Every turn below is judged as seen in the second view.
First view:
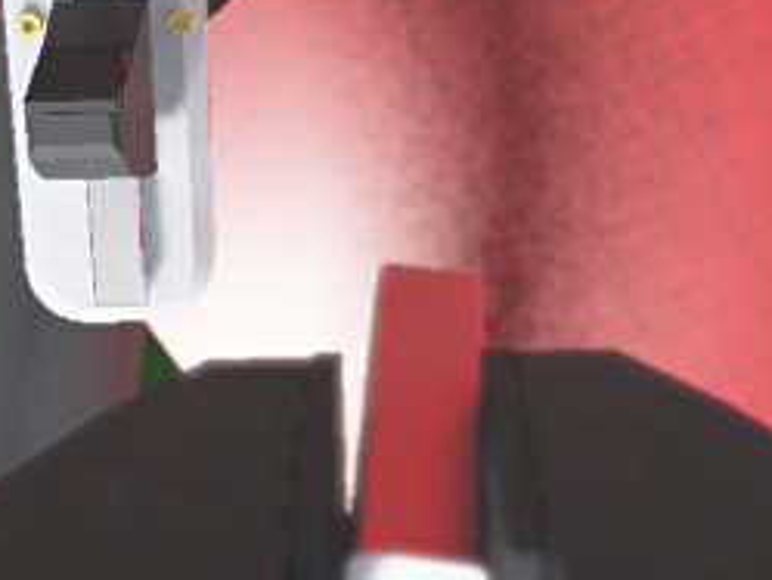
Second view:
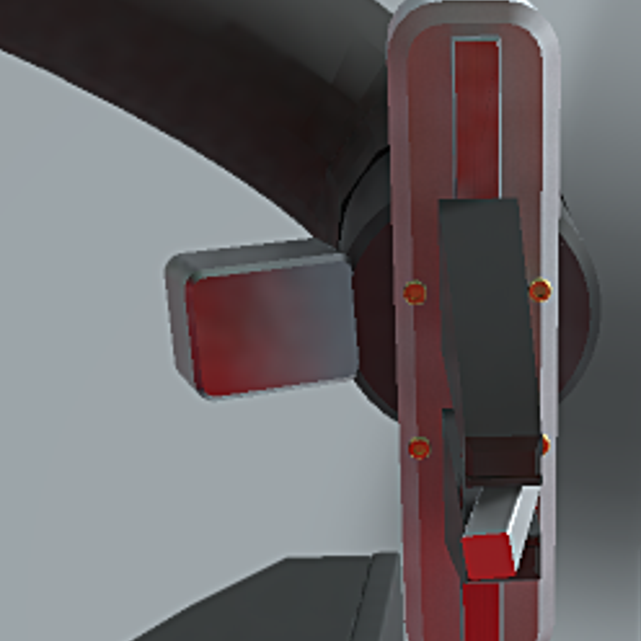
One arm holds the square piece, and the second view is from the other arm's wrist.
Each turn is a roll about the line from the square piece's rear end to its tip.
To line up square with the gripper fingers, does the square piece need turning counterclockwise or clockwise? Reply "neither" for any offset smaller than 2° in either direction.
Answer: Clockwise
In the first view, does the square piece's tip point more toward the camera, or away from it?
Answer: Away
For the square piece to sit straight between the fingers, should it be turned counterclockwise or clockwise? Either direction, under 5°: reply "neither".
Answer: Clockwise
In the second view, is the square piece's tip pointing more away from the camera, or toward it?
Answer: Toward
